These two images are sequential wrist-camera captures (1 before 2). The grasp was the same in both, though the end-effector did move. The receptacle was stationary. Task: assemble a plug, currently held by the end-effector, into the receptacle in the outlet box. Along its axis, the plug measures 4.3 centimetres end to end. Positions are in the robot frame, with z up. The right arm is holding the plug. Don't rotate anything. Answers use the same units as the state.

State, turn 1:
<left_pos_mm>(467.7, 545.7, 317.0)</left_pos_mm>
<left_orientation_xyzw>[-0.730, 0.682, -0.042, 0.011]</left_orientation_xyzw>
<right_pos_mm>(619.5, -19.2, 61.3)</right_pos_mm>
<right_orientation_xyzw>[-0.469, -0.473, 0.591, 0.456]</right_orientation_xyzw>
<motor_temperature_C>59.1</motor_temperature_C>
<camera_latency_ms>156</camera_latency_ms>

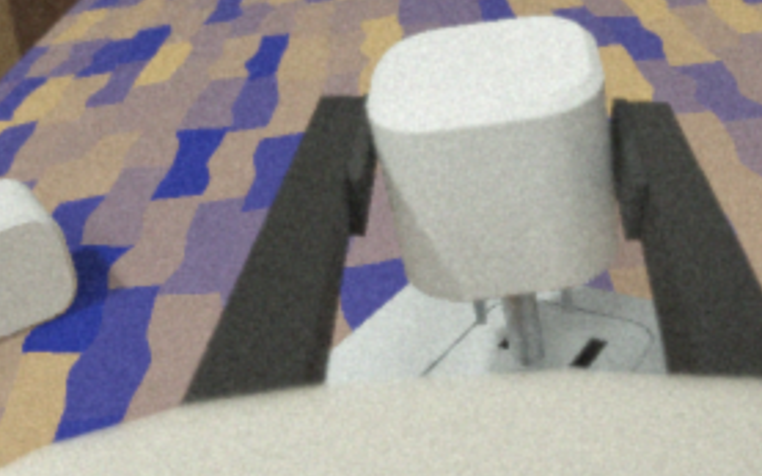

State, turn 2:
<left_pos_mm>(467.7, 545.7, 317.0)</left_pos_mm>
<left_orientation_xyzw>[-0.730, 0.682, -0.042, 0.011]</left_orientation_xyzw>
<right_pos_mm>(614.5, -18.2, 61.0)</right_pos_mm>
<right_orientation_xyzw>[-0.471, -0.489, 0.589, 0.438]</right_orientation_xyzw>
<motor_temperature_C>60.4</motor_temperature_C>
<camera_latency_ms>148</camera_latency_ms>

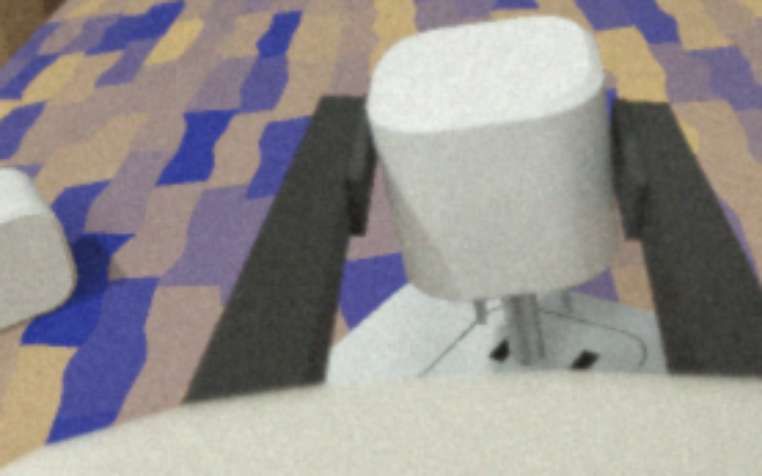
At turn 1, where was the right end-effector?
(619.5, -19.2, 61.3)
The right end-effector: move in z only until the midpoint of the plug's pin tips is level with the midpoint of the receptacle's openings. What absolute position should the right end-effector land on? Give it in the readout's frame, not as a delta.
(614.5, -18.2, 53.1)
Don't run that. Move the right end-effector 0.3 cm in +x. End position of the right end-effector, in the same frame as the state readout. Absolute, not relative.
(617.5, -18.2, 61.0)
